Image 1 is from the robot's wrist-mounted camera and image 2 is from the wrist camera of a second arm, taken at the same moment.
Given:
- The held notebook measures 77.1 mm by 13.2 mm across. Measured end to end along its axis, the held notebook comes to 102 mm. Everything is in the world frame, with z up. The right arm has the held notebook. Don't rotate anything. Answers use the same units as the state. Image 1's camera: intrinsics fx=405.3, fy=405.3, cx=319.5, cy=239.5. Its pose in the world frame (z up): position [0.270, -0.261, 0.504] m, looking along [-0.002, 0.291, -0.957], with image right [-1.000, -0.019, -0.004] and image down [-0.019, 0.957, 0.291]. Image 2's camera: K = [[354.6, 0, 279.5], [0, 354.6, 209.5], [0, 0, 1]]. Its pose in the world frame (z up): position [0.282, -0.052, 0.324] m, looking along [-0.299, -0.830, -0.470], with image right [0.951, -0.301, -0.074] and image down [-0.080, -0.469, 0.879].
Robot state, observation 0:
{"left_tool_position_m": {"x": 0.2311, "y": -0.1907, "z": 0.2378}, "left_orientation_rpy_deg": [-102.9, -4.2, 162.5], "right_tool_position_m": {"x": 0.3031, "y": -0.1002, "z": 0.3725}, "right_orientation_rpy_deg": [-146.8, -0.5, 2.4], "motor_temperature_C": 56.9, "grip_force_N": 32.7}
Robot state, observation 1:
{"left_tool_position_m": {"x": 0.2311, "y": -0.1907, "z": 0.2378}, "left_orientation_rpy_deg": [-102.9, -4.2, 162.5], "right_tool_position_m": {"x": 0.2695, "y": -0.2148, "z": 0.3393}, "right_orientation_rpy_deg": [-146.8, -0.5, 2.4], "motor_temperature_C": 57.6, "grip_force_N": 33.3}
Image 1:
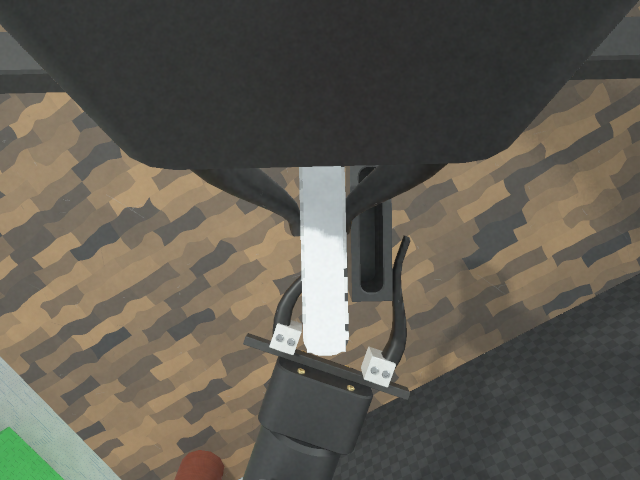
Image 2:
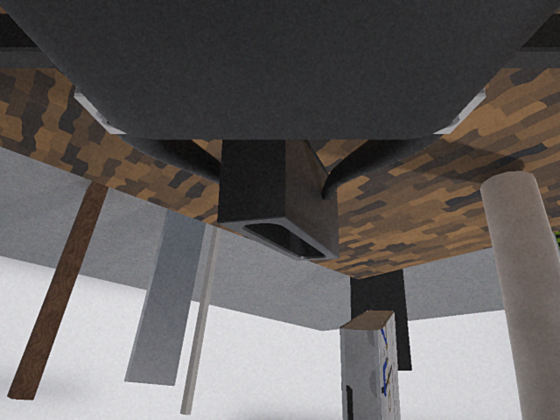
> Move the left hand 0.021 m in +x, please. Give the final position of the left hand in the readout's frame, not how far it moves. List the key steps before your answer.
Now at {"x": 0.2311, "y": -0.1907, "z": 0.2378}
Move by {"x": 0.0210, "y": 0.0000, "z": 0.0000}
x: 0.2311 + 0.0210 = 0.2521
y: -0.1907 + 0.0000 = -0.1907
z: 0.2378 + 0.0000 = 0.2378
Final answer: {"x": 0.2521, "y": -0.1907, "z": 0.2378}
